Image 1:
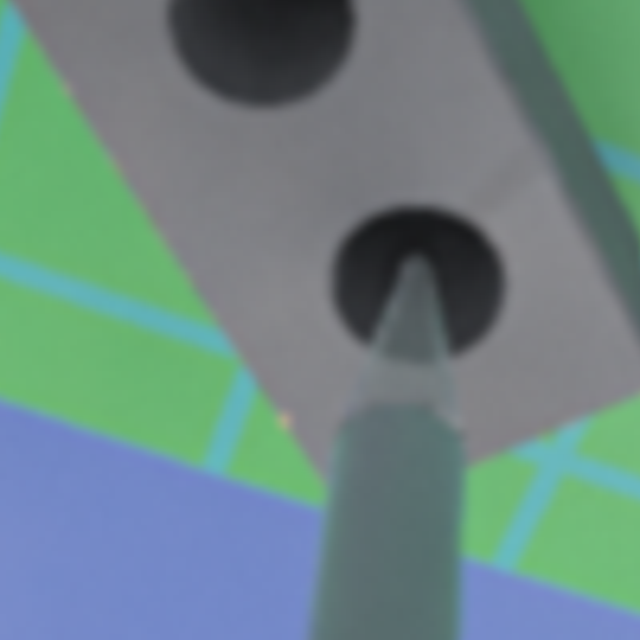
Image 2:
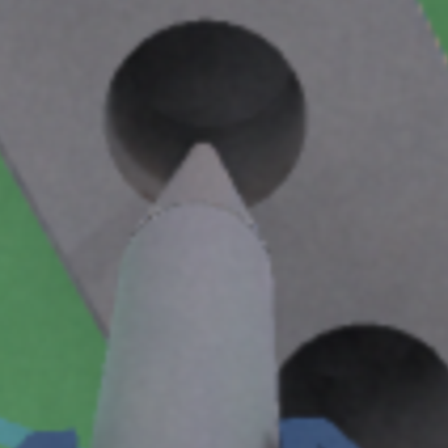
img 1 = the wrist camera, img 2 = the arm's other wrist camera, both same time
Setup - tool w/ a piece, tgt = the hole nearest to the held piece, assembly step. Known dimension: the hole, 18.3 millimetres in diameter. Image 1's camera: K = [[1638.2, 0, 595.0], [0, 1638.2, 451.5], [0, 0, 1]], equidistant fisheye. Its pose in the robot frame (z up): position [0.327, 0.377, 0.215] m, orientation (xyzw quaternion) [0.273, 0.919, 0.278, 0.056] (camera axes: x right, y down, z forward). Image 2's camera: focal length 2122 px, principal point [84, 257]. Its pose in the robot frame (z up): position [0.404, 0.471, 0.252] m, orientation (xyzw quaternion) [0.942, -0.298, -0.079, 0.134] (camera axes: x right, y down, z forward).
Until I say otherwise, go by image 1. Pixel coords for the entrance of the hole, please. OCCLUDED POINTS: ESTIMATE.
[417, 285]

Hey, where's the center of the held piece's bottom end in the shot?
[418, 267]

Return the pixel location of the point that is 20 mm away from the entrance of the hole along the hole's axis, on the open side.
[408, 385]

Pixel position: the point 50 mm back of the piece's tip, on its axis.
[389, 569]

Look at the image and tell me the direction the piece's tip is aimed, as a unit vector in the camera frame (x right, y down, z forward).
[-0.05, -0.54, 0.84]

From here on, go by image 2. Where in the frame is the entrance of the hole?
[204, 120]

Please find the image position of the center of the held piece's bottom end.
[203, 155]

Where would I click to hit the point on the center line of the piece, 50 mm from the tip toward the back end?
[191, 345]

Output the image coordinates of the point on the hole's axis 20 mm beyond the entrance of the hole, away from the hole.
[201, 179]

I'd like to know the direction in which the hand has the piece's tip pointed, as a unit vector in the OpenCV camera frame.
[0.07, -0.30, 0.95]

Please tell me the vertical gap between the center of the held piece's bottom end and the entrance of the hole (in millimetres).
1.5 mm

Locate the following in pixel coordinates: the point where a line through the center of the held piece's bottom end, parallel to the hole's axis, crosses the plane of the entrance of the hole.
[203, 151]

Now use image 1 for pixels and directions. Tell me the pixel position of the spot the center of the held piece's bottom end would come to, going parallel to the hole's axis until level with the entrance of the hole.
[419, 260]

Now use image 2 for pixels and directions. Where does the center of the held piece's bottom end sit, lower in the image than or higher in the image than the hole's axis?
Lower

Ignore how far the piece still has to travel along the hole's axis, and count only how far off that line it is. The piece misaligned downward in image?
Yes

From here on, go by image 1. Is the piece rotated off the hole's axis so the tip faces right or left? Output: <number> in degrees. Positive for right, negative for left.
0.0
